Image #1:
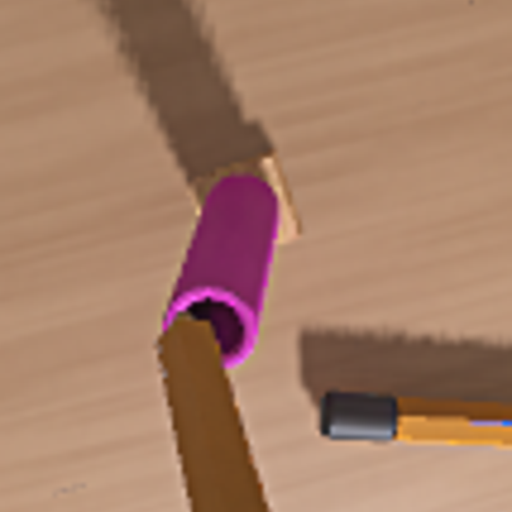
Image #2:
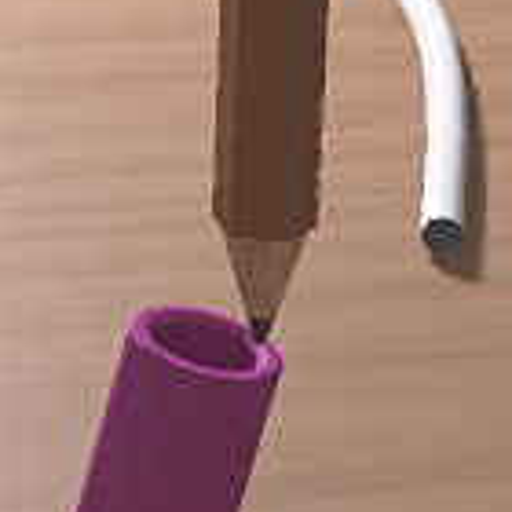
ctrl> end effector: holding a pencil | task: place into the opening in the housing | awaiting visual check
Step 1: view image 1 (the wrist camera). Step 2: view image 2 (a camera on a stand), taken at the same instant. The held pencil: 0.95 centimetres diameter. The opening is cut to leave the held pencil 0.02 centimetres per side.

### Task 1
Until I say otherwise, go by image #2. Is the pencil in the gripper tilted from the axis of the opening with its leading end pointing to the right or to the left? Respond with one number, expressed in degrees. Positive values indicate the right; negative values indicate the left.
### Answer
13
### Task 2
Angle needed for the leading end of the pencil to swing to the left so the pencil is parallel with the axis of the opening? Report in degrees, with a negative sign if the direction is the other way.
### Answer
13
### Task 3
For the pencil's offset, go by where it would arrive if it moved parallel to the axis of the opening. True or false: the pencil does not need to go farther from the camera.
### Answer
False
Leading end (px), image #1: (180, 313)
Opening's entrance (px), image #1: (209, 329)
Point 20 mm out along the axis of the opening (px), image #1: (193, 388)
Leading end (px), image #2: (259, 342)
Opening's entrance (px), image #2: (207, 341)
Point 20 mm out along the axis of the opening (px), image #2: (266, 141)
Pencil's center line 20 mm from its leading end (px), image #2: (268, 132)
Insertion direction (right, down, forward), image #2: [-0.26, 0.91, 0.33]
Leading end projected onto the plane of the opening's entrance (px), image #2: (251, 369)
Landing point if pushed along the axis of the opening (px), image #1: (182, 306)
